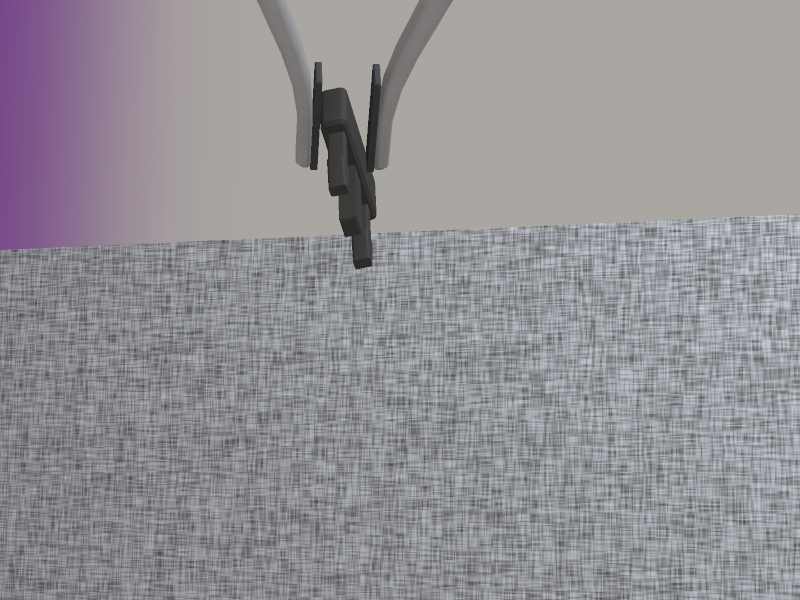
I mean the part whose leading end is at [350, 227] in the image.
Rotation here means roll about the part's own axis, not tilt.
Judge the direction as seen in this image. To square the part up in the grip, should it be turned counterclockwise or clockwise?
clockwise

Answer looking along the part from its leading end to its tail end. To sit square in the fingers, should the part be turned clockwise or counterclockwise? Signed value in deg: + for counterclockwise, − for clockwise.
-17

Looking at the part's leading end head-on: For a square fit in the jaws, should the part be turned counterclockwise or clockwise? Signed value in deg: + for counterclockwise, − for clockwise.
-17
